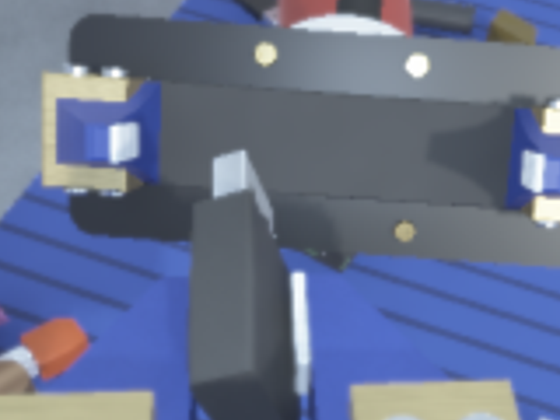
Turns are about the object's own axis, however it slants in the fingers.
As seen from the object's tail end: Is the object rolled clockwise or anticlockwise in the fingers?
anticlockwise
